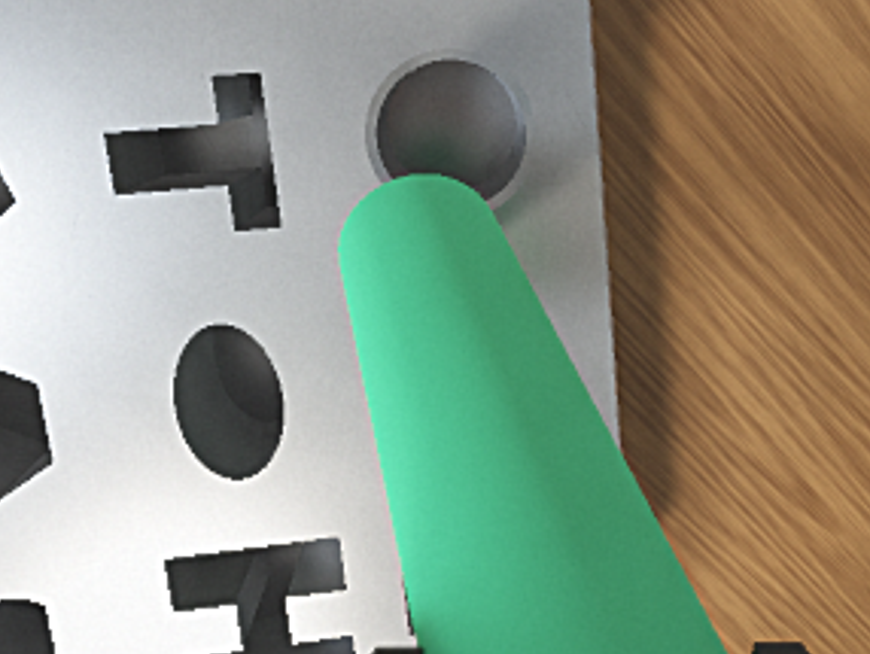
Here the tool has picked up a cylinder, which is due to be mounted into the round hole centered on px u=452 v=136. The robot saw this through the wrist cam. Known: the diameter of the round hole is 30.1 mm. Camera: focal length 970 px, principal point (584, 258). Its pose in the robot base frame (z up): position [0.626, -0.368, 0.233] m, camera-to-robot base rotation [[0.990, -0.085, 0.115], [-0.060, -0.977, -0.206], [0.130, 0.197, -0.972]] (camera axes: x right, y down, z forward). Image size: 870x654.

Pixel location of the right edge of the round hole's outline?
(527, 135)

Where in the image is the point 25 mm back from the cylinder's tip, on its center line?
(445, 317)

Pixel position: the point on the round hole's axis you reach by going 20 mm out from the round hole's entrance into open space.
(451, 144)

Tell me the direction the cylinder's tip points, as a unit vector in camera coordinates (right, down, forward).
[-0.31, -0.46, 0.83]

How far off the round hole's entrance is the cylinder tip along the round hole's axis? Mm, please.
Unclear from nearly end-on: about 13 to 33 mm. A look from the side would help.

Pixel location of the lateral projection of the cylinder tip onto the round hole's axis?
(451, 143)

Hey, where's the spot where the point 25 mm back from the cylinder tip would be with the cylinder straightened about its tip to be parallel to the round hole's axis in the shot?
(415, 277)

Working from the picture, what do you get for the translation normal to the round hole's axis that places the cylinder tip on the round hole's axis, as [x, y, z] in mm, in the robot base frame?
[7.4, 18.9, 0.0]

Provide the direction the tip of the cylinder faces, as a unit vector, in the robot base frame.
[-0.17, 0.30, -0.94]

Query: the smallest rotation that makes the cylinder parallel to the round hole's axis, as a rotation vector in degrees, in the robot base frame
[-18, -10, 0]

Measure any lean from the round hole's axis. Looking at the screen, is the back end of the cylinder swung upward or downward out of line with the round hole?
downward

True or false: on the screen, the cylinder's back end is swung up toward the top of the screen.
False

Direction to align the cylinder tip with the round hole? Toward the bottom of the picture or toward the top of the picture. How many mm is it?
19.3 mm up

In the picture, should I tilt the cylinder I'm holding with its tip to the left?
No

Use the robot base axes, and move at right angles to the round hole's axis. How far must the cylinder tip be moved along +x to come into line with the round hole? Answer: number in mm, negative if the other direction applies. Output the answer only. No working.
7.4
